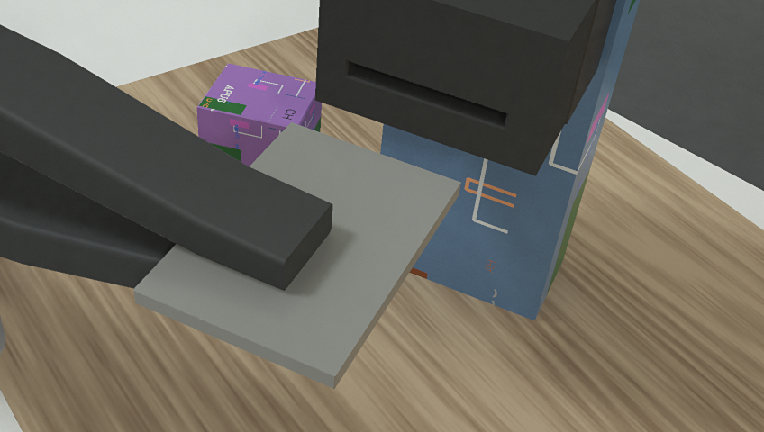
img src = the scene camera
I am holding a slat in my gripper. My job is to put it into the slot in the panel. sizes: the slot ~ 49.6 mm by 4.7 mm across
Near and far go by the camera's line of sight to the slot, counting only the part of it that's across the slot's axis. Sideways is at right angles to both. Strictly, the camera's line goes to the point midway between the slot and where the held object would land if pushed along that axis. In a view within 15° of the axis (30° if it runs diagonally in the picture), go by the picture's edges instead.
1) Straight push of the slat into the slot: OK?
Yes. It's lined up and straight, so push it straight in.
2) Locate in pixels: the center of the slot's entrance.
(424,94)
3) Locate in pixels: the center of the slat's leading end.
(373,157)
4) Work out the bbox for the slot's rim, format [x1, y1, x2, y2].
[346, 62, 506, 128]
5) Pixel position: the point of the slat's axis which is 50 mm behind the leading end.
(279,276)
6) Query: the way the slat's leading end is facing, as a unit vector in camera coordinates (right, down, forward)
[0.42, -0.58, 0.69]
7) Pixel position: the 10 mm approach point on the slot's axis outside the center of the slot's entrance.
(410,112)
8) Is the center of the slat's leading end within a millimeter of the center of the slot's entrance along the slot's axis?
No
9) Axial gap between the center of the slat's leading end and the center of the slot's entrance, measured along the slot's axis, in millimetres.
34 mm
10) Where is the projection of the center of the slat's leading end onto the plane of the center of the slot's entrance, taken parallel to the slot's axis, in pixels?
(423,94)
